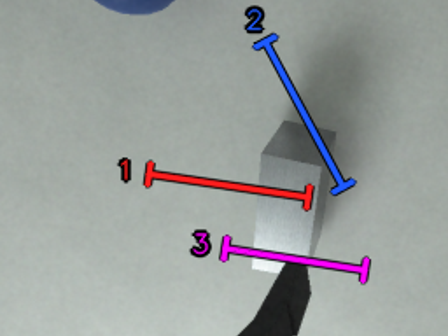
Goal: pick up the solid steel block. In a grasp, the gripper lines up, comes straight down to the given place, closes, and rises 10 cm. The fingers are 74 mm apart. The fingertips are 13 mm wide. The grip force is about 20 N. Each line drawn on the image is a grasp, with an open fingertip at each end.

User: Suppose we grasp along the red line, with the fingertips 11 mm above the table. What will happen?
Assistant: A finger hits the solid steel block on the way in.
